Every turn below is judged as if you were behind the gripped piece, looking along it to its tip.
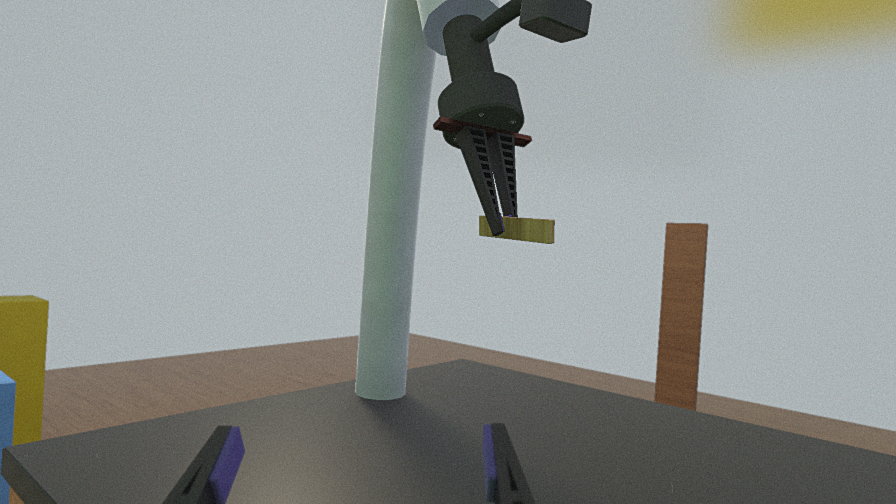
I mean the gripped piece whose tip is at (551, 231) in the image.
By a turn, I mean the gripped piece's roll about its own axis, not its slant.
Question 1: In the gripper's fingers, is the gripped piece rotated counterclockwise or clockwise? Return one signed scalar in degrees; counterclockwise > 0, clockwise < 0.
-7
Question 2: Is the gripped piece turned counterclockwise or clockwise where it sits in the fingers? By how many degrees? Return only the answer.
Clockwise, 7°
